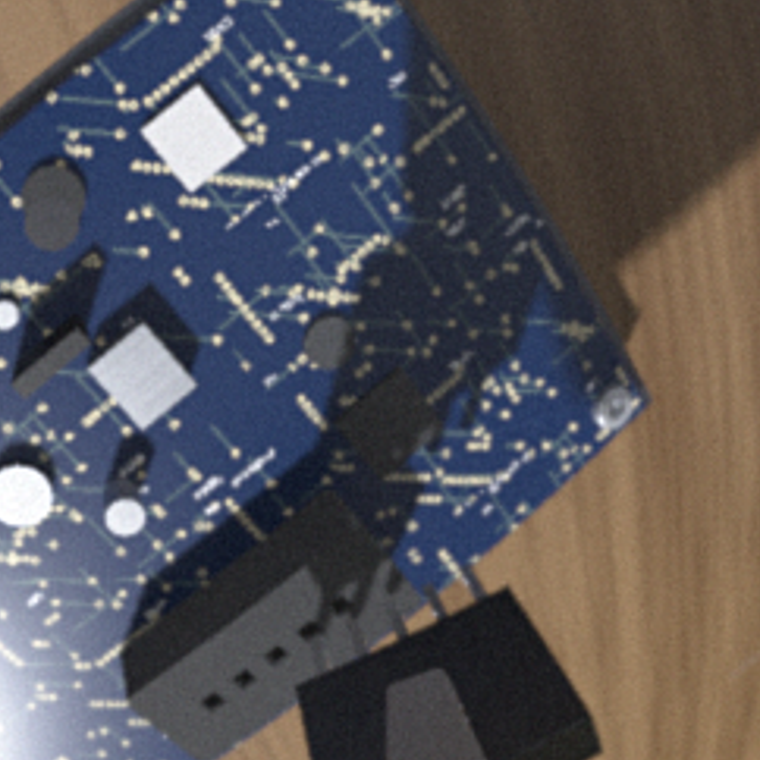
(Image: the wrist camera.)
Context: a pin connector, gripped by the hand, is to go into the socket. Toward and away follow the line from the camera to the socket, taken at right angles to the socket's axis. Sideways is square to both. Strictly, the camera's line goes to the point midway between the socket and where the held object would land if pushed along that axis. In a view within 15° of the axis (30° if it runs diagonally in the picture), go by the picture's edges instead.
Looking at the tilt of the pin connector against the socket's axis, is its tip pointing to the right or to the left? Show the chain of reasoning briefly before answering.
Tip at [391, 606]
10 mm back along its center line: [410, 653]
If it were straight, that would be at [422, 651]
The difference has a component of 11.5 px to the left
At about 8.82 px/mm, that's 11.5 / 8.82 = 1.3 mm
Its tail end leans asin(1.3 / 10) = 7° that way, so its tip points to the right
Answer: Right
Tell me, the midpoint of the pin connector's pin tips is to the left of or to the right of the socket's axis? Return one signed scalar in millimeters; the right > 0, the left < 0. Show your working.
Tip at [391, 606], socket at [277, 655]
Gap along the axis ≈ 1.6 mm
Pushed straight in, it lands at [386, 599]
Its miss has a component of 122.8 px to the right
Scale that way ≈ 8.07 px/mm
Offset = 122.8 / 8.07 = 15.2 mm
Answer: 15.2
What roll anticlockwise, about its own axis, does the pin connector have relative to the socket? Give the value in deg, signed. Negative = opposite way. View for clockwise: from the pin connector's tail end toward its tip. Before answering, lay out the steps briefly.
Across its tip, its midline runs from [311, 643] to [470, 567]
Matched to the socket, that would run from [319, 654] to [463, 554]
So it's rolled about 12° clockwise
Answer: -12
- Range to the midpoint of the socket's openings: 10.9 cm
